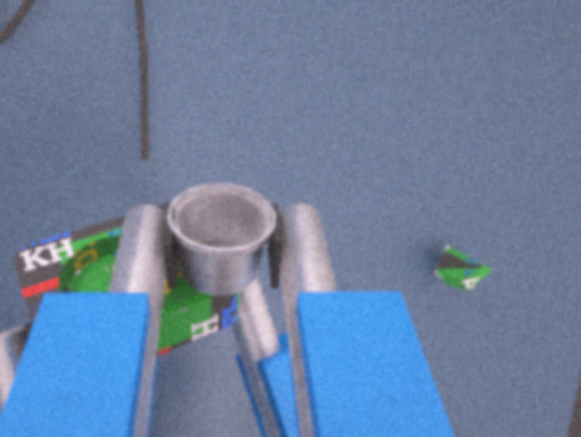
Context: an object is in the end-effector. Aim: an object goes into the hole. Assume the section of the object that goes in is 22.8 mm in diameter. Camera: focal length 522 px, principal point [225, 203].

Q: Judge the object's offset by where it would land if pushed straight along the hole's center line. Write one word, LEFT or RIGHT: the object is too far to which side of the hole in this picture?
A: RIGHT
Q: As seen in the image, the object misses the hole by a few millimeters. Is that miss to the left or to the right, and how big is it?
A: To the right, 29.2 mm
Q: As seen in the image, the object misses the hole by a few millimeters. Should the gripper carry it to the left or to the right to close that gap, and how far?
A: To the left, 29.2 mm
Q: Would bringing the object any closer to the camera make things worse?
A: Yes
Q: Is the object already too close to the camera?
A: Yes
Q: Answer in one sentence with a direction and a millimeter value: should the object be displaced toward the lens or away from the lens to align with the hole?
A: It should be displaced 4.8 mm away from the lens.
